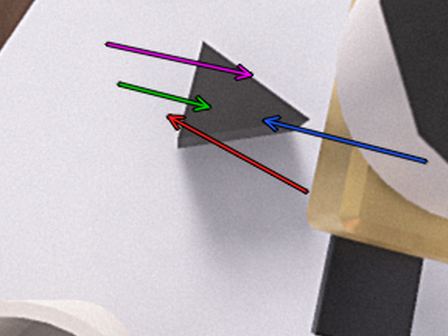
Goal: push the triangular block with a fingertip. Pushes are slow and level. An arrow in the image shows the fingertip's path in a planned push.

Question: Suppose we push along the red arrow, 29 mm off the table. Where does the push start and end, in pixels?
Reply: From (306, 191) to (169, 116)

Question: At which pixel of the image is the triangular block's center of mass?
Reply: (226, 106)

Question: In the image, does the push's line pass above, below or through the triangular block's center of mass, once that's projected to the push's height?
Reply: Below it

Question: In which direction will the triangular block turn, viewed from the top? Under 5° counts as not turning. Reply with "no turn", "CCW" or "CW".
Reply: CW
